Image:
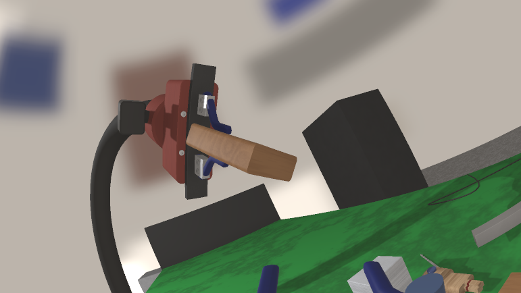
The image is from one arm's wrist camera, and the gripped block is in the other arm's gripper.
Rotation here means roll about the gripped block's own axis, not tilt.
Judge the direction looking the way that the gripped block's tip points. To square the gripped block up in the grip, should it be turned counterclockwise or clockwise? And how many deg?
Clockwise, 18 deg
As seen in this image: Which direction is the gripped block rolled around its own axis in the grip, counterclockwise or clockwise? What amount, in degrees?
Clockwise, 18 deg
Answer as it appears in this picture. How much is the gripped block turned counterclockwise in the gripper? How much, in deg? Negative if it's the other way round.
-18
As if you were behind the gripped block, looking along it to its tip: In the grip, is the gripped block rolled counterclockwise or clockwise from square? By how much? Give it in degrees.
Counterclockwise, 18 deg
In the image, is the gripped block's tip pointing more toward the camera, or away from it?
Toward
